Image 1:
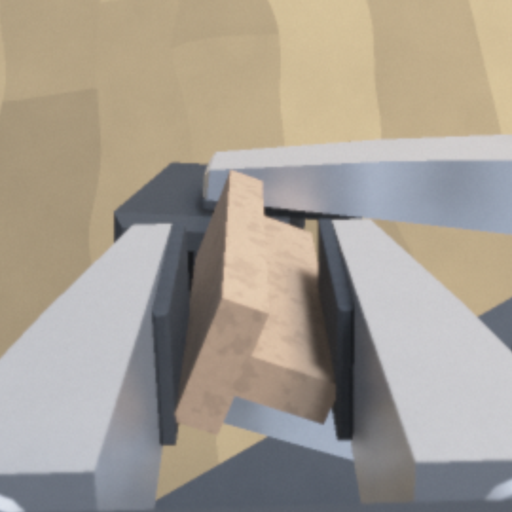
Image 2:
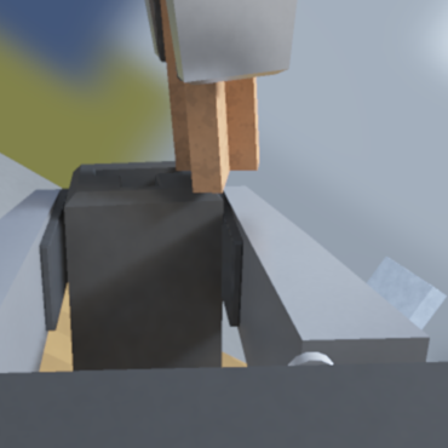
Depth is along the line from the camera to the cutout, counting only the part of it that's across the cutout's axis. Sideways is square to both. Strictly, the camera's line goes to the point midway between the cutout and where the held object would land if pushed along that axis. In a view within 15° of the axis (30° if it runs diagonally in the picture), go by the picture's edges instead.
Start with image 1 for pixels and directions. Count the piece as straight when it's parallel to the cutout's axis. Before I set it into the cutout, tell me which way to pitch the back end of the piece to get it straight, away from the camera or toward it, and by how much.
Toward the camera by 1.8°
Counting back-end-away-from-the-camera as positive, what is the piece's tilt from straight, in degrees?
1.8 degrees
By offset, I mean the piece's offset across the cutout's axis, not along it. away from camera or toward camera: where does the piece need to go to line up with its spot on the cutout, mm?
away from camera, 17.3 mm
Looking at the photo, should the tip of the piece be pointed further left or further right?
It should be pointed further right.
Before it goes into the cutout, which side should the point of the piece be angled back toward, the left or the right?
It should be angled back toward the right.
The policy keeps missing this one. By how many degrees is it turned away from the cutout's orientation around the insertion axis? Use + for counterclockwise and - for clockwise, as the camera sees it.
-19.8°
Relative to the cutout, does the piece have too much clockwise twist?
Yes.
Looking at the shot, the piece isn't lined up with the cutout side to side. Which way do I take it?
Left
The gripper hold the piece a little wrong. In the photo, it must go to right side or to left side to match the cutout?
Left side
